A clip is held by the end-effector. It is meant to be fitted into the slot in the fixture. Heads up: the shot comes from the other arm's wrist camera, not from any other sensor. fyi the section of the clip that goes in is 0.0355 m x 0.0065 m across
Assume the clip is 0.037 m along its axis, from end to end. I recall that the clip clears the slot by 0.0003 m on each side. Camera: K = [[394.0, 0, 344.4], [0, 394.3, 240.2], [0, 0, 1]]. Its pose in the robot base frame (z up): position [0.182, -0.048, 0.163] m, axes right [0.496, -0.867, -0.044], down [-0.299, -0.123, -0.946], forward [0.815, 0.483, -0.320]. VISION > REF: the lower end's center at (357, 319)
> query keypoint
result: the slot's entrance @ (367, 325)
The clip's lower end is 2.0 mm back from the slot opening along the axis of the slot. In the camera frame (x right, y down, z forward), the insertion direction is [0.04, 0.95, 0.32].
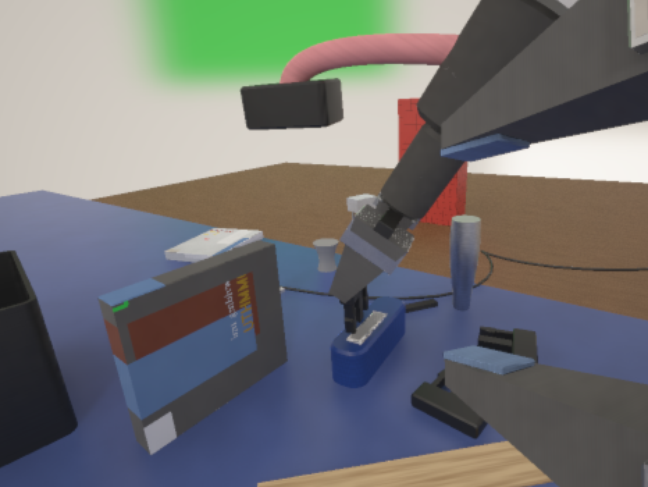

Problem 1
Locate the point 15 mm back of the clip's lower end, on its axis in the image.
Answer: (356, 299)
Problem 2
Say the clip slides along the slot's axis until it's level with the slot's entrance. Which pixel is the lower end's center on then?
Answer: (357, 322)
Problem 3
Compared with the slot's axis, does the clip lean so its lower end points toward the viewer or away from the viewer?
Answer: away
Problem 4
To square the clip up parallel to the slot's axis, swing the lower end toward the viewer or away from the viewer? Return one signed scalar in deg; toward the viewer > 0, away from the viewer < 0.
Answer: 3
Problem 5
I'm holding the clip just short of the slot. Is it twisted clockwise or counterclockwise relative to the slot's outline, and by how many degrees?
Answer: Counterclockwise, 11 degrees.
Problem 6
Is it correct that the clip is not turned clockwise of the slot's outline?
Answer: Yes
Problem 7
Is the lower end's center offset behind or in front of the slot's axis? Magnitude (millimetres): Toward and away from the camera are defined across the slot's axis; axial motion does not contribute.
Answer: behind, 4.2 mm
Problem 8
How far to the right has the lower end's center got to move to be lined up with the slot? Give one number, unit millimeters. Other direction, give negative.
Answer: 6.7
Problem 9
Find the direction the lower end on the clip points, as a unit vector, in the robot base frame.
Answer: [0.06, 0.00, -1.00]
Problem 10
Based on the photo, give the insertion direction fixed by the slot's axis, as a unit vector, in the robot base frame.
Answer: [0.00, 0.00, -1.00]
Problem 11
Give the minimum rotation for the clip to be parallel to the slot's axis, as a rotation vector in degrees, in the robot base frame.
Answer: [0, 3, 0]
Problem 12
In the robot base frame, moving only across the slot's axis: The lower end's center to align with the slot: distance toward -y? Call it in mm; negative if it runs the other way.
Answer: 7.9
